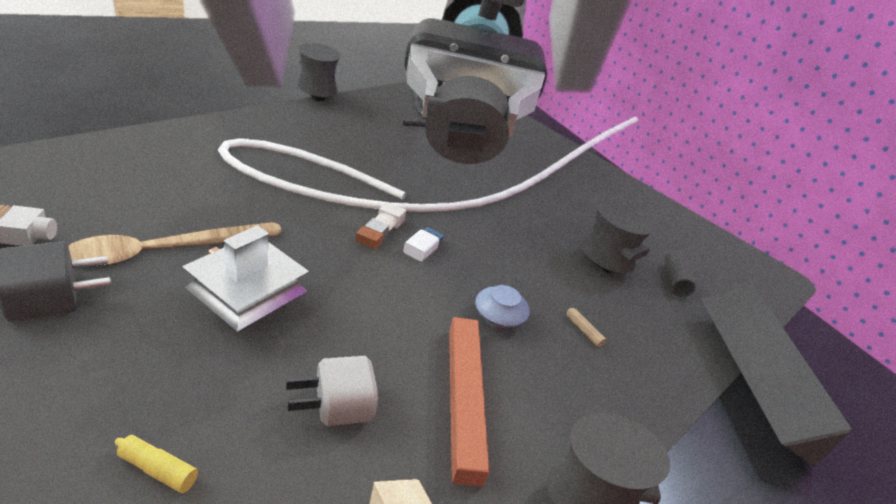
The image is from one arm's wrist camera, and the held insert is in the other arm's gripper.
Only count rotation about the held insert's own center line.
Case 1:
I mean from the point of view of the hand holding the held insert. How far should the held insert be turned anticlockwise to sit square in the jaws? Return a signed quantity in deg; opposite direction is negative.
+6
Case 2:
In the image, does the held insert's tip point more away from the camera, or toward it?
Toward
